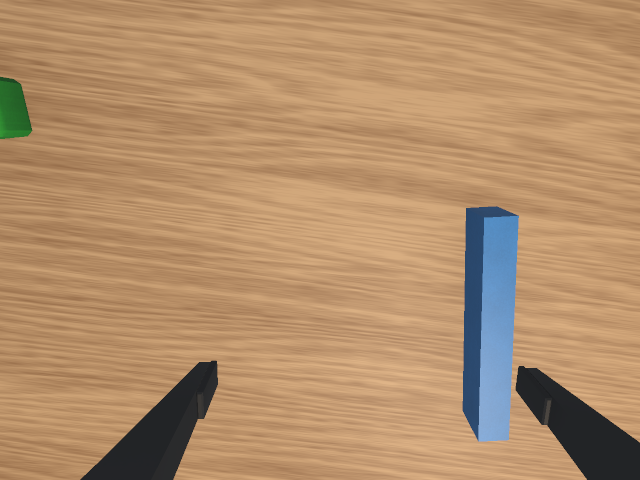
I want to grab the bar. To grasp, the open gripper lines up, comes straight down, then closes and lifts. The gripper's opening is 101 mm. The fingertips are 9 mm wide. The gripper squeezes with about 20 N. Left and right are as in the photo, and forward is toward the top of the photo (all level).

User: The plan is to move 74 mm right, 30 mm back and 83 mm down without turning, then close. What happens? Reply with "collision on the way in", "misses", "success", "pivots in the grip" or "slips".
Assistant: success
